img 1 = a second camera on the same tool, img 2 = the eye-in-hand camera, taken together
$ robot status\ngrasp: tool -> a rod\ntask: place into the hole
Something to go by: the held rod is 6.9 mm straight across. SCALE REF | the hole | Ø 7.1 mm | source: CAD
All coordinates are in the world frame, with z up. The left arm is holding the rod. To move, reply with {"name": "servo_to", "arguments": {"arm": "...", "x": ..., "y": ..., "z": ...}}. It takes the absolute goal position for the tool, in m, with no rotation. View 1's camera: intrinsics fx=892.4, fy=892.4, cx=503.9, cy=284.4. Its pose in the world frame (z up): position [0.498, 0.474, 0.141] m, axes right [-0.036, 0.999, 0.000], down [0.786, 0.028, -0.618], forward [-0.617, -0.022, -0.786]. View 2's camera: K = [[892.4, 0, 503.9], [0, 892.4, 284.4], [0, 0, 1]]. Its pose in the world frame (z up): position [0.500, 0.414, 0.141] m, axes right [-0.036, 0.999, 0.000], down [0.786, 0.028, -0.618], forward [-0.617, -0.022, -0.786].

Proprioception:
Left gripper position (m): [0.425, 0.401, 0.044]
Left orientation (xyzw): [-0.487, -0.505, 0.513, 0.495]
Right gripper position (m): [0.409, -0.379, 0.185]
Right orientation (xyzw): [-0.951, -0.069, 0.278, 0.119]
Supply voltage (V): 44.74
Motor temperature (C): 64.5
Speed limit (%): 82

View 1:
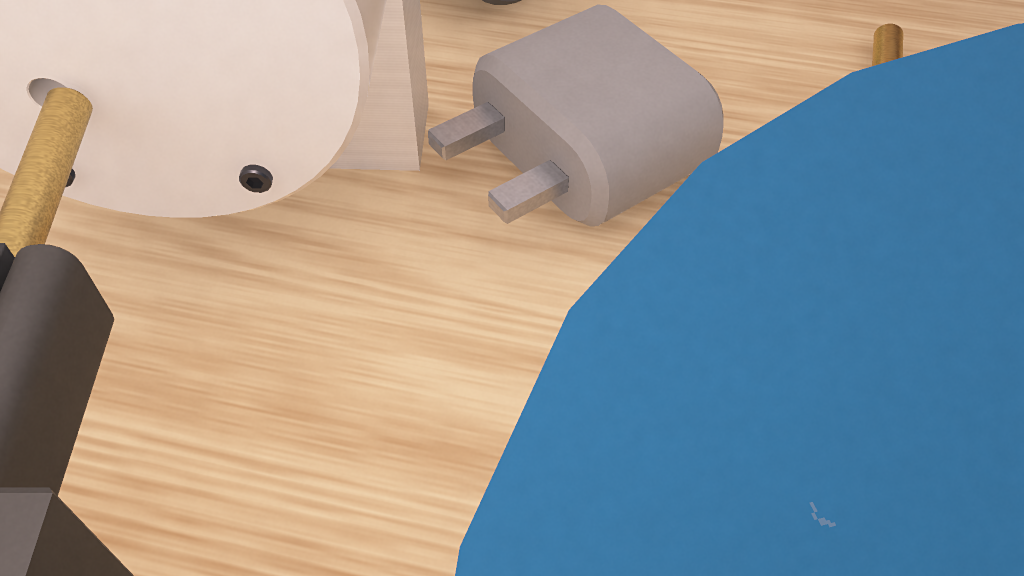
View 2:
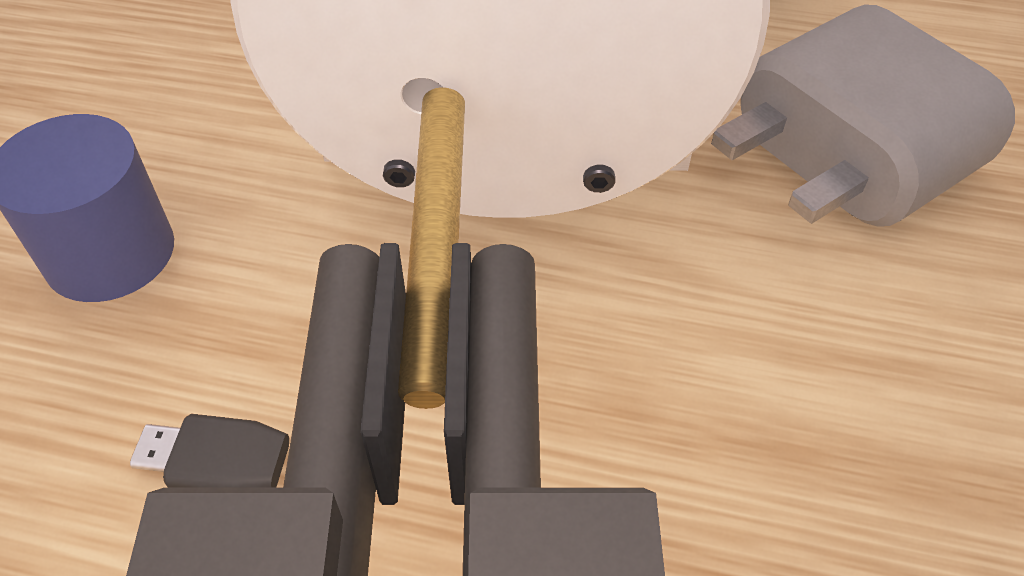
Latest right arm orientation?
[-0.951, -0.069, 0.278, 0.119]

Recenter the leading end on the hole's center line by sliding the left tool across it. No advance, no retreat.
{"name": "servo_to", "arguments": {"arm": "left", "x": 0.425, "y": 0.398, "z": 0.044}}

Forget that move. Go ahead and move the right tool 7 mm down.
{"name": "servo_to", "arguments": {"arm": "right", "x": 0.409, "y": -0.379, "z": 0.178}}
